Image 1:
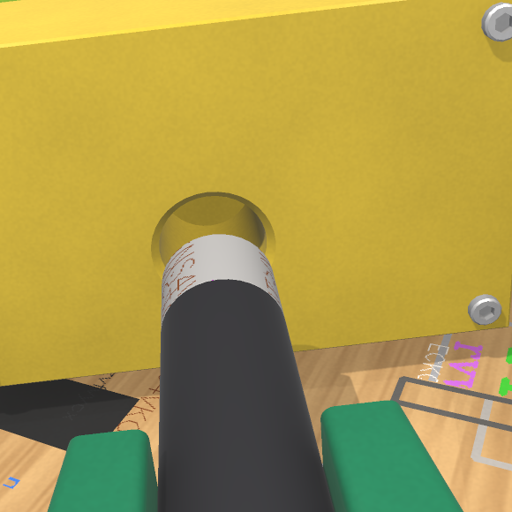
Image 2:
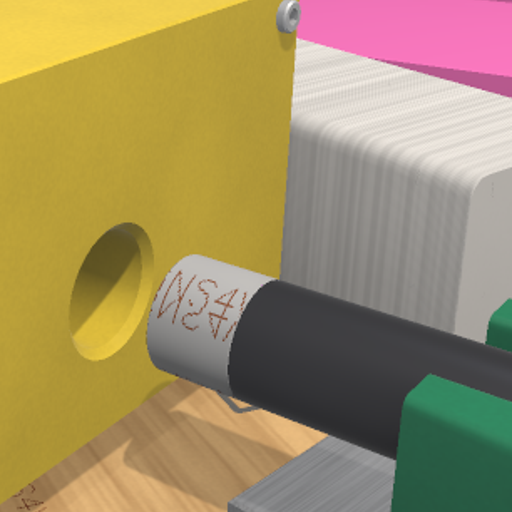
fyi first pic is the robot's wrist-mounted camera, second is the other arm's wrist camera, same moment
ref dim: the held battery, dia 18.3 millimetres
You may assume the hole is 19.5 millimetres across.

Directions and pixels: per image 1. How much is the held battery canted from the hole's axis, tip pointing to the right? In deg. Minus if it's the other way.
0.1
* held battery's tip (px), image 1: (217, 282)
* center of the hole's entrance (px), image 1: (213, 248)
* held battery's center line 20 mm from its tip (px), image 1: (226, 357)
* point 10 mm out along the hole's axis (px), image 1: (217, 277)
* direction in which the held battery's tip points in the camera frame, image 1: [-0.04, -0.41, 0.91]
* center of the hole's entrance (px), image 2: (113, 291)
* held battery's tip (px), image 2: (179, 312)
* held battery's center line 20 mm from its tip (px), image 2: (297, 353)
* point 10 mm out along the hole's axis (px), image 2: (166, 310)
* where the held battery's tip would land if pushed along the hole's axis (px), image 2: (113, 289)
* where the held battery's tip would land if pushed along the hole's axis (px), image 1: (213, 246)
